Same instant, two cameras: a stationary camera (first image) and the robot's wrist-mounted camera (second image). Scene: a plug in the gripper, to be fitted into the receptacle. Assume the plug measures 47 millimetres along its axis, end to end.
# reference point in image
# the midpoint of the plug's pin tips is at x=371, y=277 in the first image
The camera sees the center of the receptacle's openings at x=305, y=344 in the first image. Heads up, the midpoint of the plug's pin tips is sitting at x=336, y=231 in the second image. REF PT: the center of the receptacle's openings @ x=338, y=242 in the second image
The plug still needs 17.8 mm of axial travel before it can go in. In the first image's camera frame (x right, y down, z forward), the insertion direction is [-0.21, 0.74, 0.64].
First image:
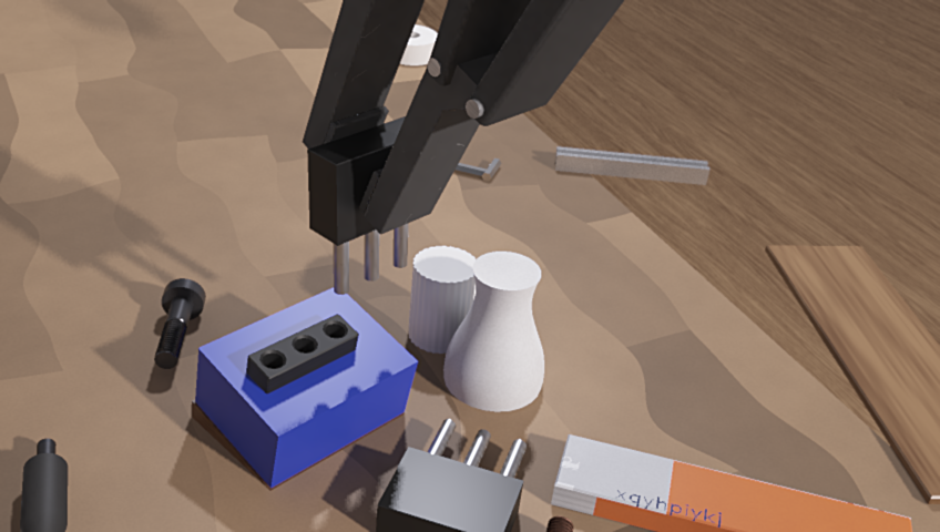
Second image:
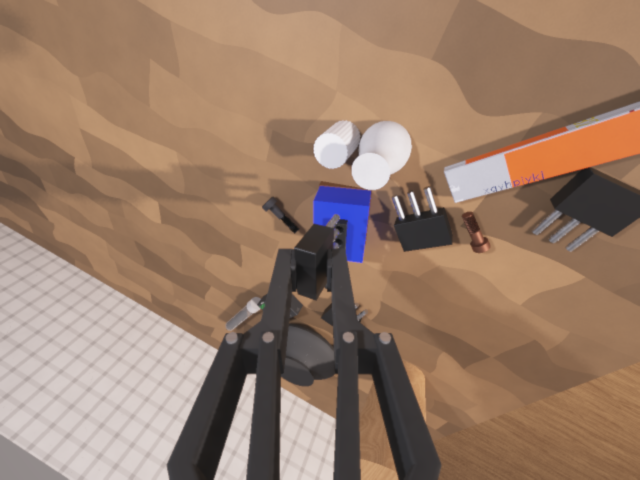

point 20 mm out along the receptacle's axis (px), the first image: x=312, y=297
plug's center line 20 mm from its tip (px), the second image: x=324, y=248
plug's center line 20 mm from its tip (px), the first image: x=371, y=221
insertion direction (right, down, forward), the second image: [0.20, -0.59, 0.78]
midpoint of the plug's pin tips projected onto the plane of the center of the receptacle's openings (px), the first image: x=363, y=317

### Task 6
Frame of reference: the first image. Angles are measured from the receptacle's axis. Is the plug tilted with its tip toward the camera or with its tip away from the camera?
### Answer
It's tilted 9° with its tip toward the camera.

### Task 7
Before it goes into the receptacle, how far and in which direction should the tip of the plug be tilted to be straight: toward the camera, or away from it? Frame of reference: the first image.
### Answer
9° away from the camera

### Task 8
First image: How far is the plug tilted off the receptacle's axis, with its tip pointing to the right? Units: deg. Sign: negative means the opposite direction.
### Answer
9

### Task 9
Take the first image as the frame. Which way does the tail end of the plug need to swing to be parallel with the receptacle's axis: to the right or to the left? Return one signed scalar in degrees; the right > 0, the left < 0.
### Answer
9
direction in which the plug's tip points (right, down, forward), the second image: [0.41, -0.56, 0.72]
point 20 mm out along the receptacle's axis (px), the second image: x=334, y=259
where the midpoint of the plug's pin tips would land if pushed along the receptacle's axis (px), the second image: x=339, y=217

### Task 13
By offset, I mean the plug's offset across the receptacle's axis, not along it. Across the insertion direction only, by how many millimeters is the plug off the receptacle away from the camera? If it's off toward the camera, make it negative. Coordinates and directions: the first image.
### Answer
+16 mm
